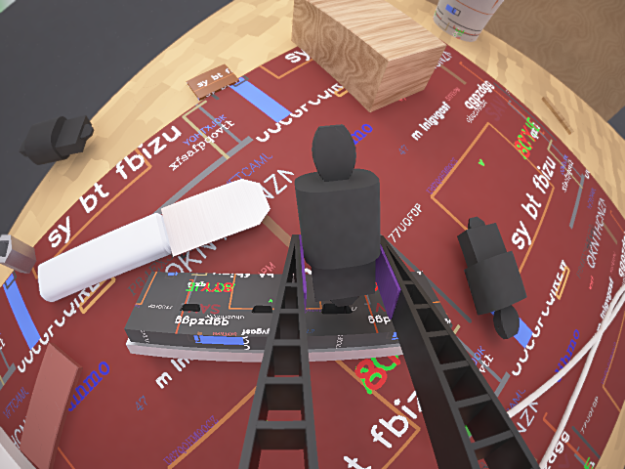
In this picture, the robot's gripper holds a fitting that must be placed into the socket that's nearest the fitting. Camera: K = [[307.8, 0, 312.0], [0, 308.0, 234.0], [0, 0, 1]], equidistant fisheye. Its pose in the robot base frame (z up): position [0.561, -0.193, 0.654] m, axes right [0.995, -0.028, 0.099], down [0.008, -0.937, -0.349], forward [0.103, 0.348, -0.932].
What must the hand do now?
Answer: Tilt the fitting's back end 10° right and 4° towards the camera, pivoting on its tip. Shift the fitting 3 mm left. Then push it straight in.

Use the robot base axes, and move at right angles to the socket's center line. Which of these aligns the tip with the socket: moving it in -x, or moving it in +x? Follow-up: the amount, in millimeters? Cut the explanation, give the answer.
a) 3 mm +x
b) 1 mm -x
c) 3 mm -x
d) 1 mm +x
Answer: c

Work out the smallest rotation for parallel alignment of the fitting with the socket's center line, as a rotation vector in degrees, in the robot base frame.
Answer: [6, 7, -5]

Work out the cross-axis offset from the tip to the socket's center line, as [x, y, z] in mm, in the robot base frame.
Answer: [-2.9, 0.5, -0.4]

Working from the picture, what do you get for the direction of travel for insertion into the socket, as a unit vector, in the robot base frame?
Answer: [0.00, -0.62, -0.78]
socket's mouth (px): x=336, y=308
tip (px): x=344, y=304
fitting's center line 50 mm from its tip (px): x=336, y=185
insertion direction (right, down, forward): [-0.06, 0.86, 0.51]
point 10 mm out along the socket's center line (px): x=339, y=290
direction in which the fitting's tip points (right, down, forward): [0.10, 0.90, 0.43]
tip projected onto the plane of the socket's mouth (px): x=343, y=309
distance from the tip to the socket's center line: 3 mm
